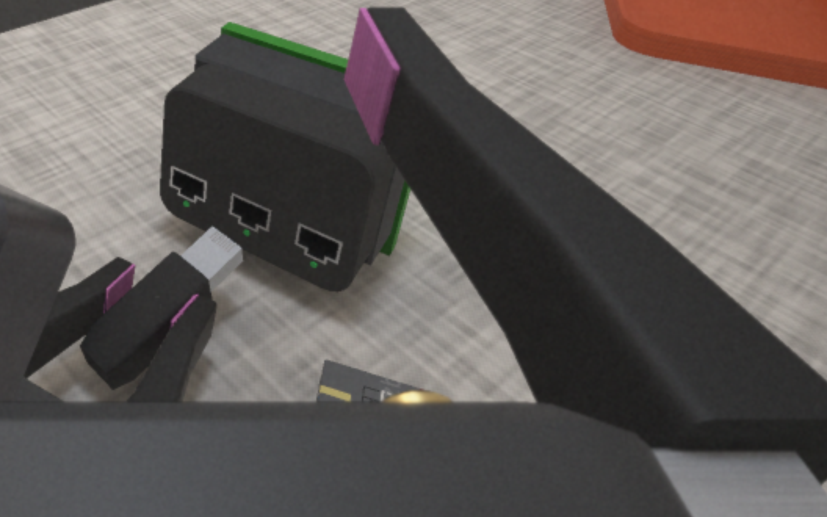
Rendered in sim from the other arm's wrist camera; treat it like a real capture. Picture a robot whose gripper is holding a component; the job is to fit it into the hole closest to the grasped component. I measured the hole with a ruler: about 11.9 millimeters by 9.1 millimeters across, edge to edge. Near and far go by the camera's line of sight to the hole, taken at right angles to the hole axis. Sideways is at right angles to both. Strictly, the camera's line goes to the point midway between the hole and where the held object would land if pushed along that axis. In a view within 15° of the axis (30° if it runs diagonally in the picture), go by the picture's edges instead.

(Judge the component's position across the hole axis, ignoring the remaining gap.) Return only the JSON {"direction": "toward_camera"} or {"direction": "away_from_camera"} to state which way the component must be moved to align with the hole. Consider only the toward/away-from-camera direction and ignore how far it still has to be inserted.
{"direction": "toward_camera"}
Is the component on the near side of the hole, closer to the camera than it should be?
No
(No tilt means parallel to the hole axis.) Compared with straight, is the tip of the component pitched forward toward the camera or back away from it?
The tip is pitched forward toward the camera.
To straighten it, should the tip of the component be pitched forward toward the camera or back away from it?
The tip should be pitched back away from the camera.
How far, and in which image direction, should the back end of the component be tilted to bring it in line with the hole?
5° to the right
